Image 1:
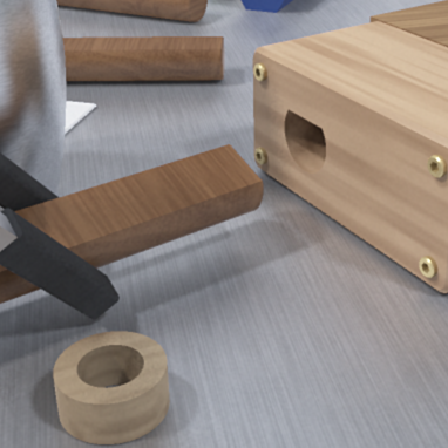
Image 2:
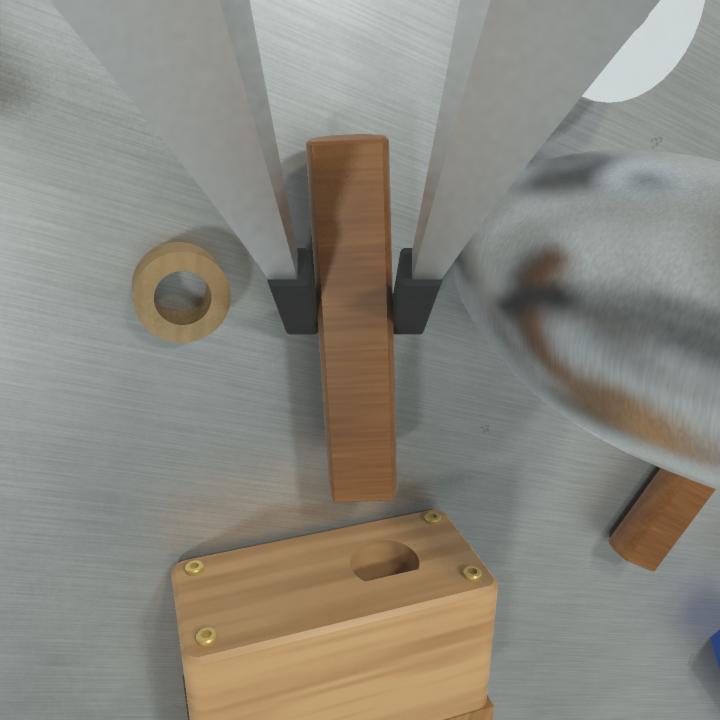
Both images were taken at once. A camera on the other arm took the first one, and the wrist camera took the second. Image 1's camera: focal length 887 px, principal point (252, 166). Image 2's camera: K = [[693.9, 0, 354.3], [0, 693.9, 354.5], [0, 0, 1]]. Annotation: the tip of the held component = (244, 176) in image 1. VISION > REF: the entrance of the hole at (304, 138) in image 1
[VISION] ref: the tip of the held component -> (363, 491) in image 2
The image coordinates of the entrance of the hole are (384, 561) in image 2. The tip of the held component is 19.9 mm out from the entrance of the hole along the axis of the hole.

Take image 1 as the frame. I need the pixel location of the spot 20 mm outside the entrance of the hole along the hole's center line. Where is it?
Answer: (232, 159)
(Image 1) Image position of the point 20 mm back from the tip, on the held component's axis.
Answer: (166, 203)
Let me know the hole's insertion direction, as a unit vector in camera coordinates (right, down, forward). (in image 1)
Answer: [0.84, -0.25, 0.48]
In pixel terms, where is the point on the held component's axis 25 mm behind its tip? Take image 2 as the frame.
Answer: (358, 395)
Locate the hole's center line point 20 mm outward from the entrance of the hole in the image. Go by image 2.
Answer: (385, 492)
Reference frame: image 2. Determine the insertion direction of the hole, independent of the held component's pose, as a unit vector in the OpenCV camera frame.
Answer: [0.00, 0.92, 0.39]
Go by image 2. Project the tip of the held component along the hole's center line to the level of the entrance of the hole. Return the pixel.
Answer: (362, 559)
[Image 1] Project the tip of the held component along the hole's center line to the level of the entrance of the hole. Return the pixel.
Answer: (316, 154)
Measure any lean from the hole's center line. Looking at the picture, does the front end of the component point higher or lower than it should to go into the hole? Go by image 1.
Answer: higher
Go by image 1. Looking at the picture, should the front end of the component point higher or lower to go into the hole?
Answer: lower
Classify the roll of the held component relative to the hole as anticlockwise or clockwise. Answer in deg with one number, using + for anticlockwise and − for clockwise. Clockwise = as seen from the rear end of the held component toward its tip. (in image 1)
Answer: -18
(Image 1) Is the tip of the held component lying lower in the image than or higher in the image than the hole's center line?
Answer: Lower
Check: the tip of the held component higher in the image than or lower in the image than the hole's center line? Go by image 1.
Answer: Lower
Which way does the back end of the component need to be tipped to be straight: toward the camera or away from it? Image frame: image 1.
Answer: The back end needs to be tipped away from the camera.
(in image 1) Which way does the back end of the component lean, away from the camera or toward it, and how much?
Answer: Toward the camera, 2 degrees.
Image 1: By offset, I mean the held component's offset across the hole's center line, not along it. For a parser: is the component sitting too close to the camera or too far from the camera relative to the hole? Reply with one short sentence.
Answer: It is too close to the camera.
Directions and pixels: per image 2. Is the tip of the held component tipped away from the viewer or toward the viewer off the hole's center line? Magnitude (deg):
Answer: 0 degrees
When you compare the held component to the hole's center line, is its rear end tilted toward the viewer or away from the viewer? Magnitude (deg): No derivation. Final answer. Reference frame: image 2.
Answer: 0 degrees
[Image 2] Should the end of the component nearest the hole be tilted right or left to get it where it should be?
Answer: left
